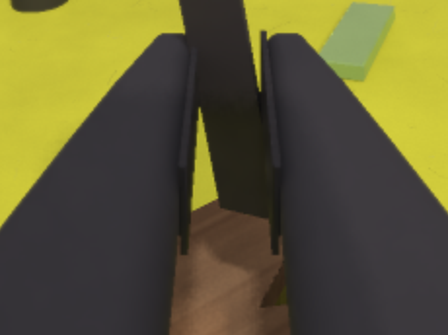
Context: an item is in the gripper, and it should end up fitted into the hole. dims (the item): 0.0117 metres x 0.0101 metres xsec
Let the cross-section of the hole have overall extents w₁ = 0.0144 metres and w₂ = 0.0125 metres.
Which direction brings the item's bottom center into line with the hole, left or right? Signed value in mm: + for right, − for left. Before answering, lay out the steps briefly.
Bottom at [258, 206], hole at [295, 284]
Gap along the axis ≈ 14.7 mm
Pushed straight in, it lands at [263, 276]
Its miss has a component of 32.3 px left
Scale that way ≈ 5.57 px/mm
Offset = 32.3 / 5.57 = 5.8 mm
Answer: 5.8

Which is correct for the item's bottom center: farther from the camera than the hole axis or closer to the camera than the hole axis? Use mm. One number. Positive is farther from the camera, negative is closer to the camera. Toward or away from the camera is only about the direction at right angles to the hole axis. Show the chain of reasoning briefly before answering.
Bottom at [258, 206], hole at [295, 284]
Gap along the axis ≈ 14.7 mm
Pushed straight in, it lands at [263, 276]
Its miss has a component of 9.9 px farther from the camera
Scale that way ≈ 4.01 px/mm
Offset = 9.9 / 4.01 = 2.5 mm
Answer: 2.5

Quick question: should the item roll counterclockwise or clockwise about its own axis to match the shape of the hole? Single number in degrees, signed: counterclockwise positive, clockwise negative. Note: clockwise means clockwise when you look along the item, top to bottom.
36

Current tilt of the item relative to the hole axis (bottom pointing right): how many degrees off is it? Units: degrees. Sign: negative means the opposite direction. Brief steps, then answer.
Bottom at [258, 206]
30 mm back along its center line: [230, 53]
If it were straight, that would be at [248, 50]
The difference has a component of 17.7 px left
At about 6.03 px/mm, that's 17.7 / 6.03 = 2.9 mm
Its top leans asin(2.9 / 30) = 6° that way, so its bottom points right
Answer: 6
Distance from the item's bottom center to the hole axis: 6.3 mm
